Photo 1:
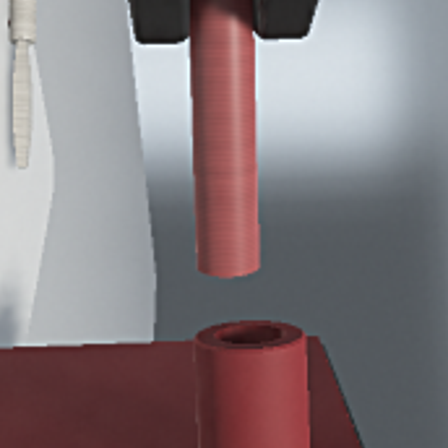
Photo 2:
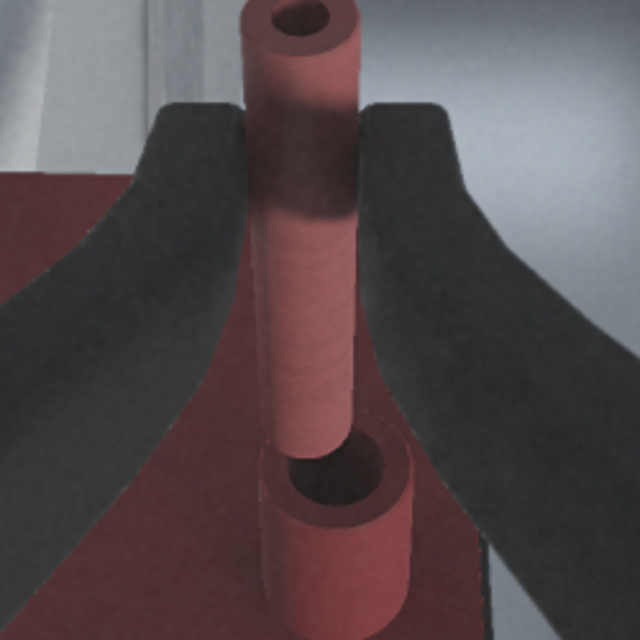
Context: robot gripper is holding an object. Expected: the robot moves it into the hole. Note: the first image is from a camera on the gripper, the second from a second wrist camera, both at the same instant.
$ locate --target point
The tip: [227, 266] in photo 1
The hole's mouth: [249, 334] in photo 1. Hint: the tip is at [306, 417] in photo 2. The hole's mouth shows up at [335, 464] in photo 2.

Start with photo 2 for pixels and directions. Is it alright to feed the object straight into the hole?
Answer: Not yet. Swing the object's back end 8° farther from the camera, pivoting on its tip. Shift the object 2.9 mm right and 2.7 mm farther from the camera. Then guide it straight in.
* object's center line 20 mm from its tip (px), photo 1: [224, 127]
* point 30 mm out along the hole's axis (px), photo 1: [241, 127]
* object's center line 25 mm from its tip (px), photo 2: [304, 258]
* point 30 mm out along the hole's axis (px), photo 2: [335, 252]
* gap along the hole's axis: 10.6 mm
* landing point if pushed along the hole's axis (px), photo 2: [307, 486]
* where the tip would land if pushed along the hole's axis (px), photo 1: [230, 340]
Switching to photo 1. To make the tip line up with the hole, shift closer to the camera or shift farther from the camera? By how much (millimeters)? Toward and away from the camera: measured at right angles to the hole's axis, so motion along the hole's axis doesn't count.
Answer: 2.8 mm farther
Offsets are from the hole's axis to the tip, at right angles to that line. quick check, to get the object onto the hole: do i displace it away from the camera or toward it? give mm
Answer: away from the camera, 2.8 mm
